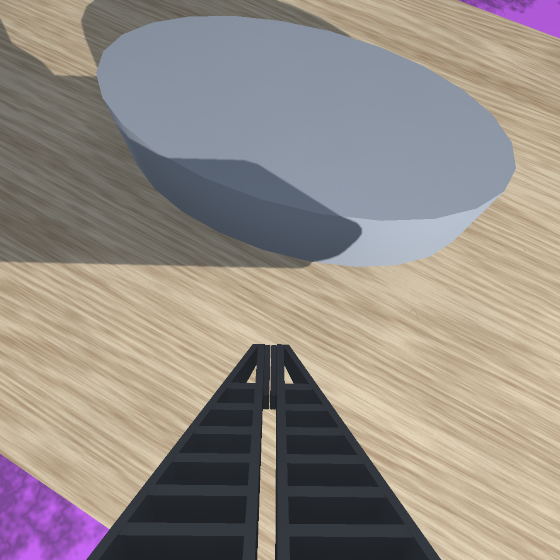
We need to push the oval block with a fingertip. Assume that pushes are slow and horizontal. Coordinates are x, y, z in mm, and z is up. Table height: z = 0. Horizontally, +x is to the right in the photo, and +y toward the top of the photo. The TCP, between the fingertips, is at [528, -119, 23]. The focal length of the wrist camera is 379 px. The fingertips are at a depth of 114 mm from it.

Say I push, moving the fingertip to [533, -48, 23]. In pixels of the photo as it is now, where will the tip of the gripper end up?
[287, 155]

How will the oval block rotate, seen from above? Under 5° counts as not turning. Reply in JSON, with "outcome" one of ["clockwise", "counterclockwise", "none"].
{"outcome": "none"}

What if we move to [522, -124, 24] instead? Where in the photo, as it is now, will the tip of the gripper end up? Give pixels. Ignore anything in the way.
[251, 365]

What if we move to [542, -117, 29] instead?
[322, 341]

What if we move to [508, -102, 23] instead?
[207, 296]

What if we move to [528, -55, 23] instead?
[272, 171]
